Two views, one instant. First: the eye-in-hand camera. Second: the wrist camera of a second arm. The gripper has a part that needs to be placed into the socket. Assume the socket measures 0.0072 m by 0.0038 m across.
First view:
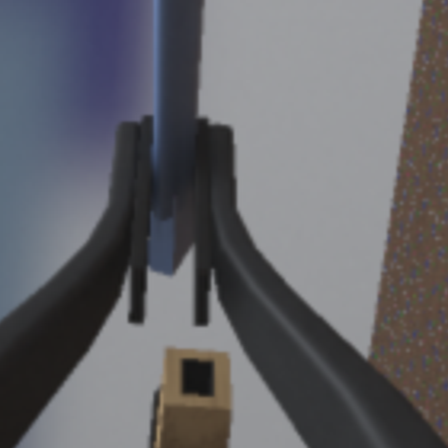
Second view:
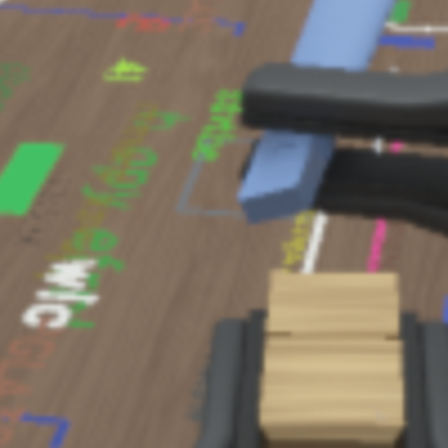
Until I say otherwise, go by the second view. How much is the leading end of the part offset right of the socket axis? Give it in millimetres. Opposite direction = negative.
-6

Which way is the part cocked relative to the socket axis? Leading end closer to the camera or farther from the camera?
farther

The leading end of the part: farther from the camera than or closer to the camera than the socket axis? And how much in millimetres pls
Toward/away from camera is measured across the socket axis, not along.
4 mm closer

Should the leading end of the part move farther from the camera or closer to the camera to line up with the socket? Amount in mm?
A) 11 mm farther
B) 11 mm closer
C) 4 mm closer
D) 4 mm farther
D

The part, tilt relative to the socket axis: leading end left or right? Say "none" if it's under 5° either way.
left

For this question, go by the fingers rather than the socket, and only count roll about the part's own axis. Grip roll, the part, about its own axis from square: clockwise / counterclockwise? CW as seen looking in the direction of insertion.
clockwise

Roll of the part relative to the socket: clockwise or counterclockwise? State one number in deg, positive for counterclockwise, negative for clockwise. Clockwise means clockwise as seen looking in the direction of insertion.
-22
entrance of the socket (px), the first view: (197, 377)
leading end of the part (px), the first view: (171, 258)
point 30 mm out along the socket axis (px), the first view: (220, 150)
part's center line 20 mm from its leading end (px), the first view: (175, 123)
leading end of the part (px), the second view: (272, 205)
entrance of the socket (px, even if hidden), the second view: (333, 311)
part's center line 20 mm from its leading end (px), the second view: (311, 110)
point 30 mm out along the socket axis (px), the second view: (335, 162)
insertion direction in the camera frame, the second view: [0.01, 0.33, -0.95]
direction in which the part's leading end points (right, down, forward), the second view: [-0.17, 0.37, -0.91]
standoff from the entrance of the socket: 12 mm
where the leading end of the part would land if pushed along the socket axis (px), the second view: (266, 269)
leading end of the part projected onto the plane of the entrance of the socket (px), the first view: (163, 345)

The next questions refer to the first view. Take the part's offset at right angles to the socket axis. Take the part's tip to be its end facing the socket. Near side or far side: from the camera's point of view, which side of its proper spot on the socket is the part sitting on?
Far side
